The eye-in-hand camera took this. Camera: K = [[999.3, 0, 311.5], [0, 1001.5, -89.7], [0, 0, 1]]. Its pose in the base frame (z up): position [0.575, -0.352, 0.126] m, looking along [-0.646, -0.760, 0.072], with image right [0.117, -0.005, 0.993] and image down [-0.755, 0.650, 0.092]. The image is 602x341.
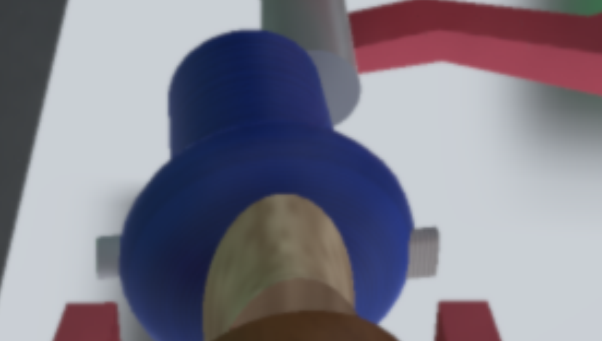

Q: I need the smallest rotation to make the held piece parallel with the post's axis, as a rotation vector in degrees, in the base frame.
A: [-5, 1, 0]
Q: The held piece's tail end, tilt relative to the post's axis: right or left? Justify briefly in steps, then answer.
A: Leading end at [245, 93]
30 mm back along its center line: [266, 235]
If it were straight, that would be at [244, 236]
The difference has a component of 22.0 px right
At about 8.1 px/mm, that's 22.0 / 8.1 = 2.7 mm
Its tail end leans asin(2.7 / 30) = 5° that way, so its leading end points left
So: Right
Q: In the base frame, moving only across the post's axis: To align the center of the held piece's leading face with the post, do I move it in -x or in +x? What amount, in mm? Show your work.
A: Move right ≈ 10.1 mm, along [0.13, -0.07, 0.99]
Move away from the camera ≈ 1.1 mm, along [-0.95, 0.27, 0.14]
x: 10.1 × 0.13 + 1.1 × -0.95 = 0.3 mm
So: 0.3 mm +x
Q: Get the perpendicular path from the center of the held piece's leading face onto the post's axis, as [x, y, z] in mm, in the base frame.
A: [0.2, -0.4, 10.2]
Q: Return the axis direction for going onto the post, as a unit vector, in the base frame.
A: [-0.28, -0.96, -0.03]
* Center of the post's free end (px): [311, 91]
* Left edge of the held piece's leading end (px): [168, 102]
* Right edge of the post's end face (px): [360, 88]
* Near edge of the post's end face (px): [310, 50]
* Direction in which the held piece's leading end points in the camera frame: [-0.15, -0.42, 0.90]
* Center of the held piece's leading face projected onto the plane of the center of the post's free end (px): [245, 89]
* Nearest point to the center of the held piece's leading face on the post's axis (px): [312, 96]
